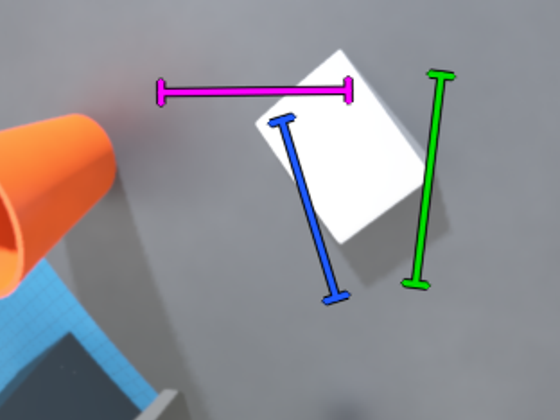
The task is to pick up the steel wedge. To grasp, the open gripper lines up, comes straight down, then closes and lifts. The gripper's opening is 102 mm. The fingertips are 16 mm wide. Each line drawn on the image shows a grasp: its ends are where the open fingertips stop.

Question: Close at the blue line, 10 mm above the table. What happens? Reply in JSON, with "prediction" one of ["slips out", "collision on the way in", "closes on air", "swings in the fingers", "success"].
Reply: {"prediction": "slips out"}
